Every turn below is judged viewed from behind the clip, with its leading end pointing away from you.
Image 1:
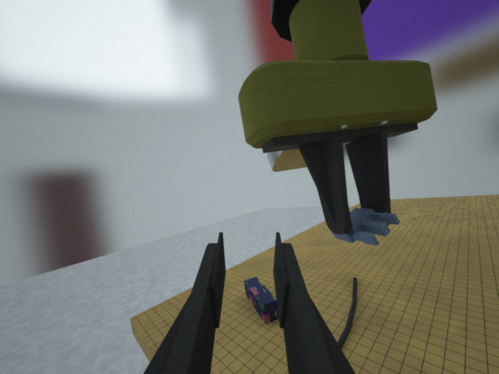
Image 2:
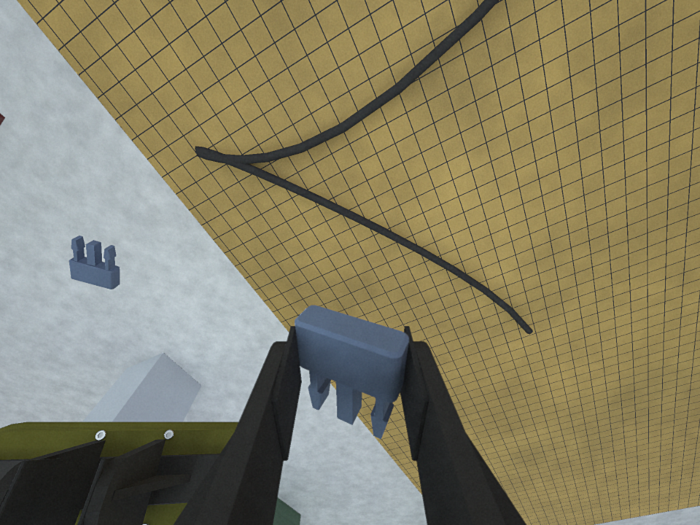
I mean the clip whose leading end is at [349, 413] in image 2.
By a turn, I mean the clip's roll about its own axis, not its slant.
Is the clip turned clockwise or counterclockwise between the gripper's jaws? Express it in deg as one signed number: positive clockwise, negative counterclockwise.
26

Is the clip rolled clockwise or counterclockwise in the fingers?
Clockwise
